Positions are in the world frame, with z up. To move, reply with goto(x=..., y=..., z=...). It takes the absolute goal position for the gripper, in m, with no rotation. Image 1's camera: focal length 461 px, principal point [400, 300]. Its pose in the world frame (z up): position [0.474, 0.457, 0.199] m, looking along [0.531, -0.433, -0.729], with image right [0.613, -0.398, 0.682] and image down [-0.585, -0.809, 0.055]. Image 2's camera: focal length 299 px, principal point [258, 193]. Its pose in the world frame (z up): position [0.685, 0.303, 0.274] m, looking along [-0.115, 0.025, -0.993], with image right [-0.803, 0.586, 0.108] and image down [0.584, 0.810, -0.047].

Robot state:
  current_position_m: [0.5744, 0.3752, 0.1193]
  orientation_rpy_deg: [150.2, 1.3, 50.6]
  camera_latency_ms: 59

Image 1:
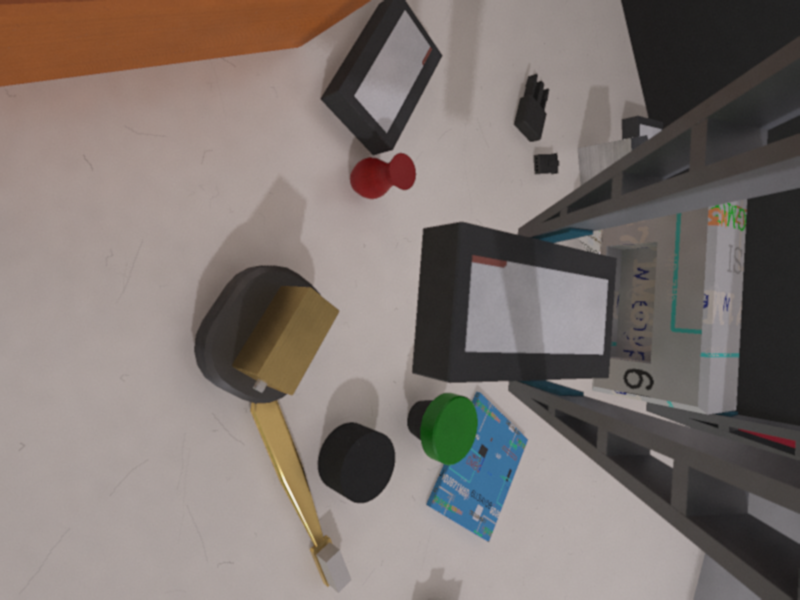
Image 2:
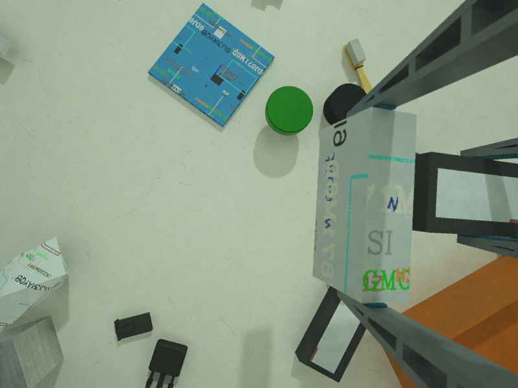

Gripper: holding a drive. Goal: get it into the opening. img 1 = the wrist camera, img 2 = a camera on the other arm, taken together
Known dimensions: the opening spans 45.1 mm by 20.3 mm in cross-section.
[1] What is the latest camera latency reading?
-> 59 ms

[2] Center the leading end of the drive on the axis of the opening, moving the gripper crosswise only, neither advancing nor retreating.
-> goto(x=0.5789, y=0.3802, z=0.1173)
